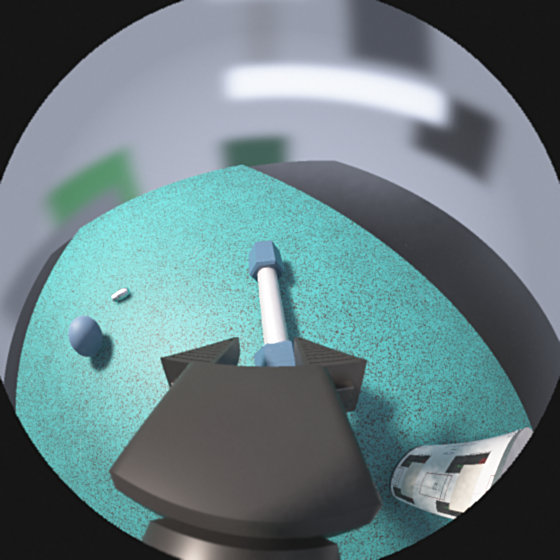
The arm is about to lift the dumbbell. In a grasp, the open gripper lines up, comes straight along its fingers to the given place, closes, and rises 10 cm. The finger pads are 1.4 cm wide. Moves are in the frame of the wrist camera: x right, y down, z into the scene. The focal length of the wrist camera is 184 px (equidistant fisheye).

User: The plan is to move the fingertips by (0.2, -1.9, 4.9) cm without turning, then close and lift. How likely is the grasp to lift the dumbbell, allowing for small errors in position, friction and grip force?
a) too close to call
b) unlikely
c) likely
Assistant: b

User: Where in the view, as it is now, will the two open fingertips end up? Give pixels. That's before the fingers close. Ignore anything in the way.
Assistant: (251, 310) and (292, 309)
